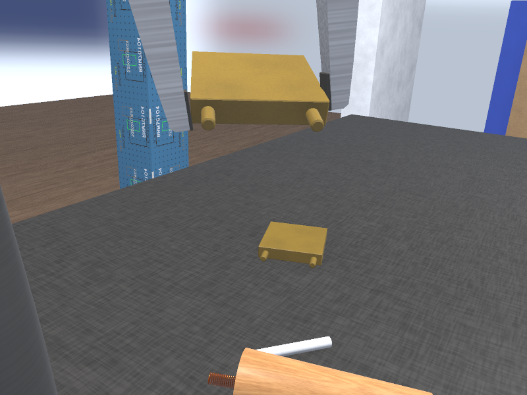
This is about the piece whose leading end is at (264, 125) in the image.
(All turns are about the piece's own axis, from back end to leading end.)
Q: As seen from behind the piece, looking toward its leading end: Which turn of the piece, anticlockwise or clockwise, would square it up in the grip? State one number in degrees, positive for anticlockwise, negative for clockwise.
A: -7

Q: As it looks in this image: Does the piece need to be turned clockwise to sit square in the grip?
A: no
